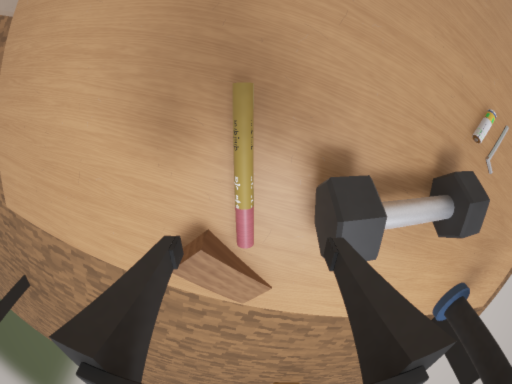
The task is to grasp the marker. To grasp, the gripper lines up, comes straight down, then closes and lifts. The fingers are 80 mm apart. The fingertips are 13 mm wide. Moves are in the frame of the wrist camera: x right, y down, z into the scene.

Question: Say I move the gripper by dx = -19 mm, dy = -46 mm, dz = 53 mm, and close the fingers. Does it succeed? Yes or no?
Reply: No
